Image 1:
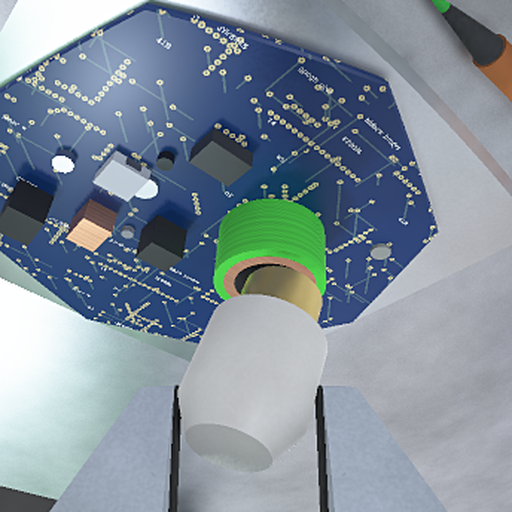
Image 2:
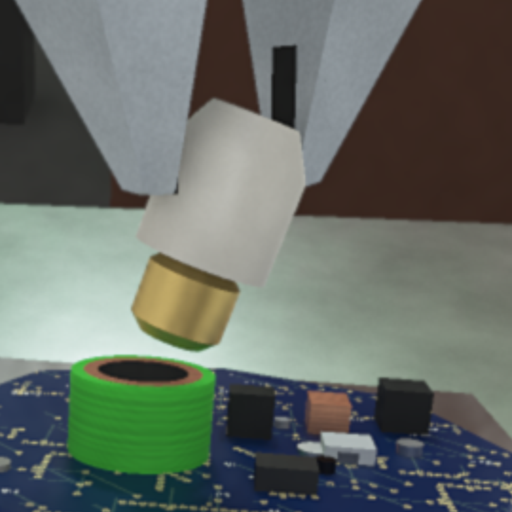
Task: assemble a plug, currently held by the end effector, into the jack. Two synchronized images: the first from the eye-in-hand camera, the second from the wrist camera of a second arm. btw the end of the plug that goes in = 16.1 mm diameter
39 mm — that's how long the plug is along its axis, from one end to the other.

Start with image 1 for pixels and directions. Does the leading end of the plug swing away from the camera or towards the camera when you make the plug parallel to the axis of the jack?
towards
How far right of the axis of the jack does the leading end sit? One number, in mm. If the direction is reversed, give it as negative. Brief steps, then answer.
Leading end at [285, 288], jack at [269, 284]
Gap along the axis ≈ 8.5 mm
Pushed straight in, it lands at [286, 255]
Its miss has a component of 15.9 px right
Scale that way ≈ 4.51 px/mm
Offset = 15.9 / 4.51 = 3.5 mm
Answer: 3.5
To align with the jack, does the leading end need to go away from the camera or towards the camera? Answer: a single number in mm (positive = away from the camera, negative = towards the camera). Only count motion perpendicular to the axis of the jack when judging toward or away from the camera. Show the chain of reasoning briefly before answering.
Image 1: leading end at [285, 288], jack at [269, 284]
Image 2: leading end at [170, 338], jack at [143, 371]
Let g be the gap along the axis, d the offset away from image 1's camera, and s the offset to the right in image 1
s ≈ 3.5 mm
In image 1 it looks 0.6 mm out along the axis: 0.82 g + 0.57 d - 0.01 s = 0.6
In image 2 it looks 4.2 mm across the axis (right is positive): -0.63 d - 0.78 s = 4.2
Solving: g = 8.4 mm, d = -11.0 mm
Answer: 11.0
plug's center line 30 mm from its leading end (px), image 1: [243, 407]
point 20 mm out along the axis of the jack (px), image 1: [266, 362]
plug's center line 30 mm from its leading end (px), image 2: [236, 167]
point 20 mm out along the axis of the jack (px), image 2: [150, 260]
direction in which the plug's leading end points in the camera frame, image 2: [-0.35, 0.90, 0.26]
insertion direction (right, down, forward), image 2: [-0.07, 0.96, 0.27]
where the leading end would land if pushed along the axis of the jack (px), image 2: [167, 387]
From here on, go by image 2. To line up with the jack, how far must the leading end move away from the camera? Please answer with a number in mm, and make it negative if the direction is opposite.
10.8
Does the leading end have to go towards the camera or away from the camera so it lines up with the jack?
away
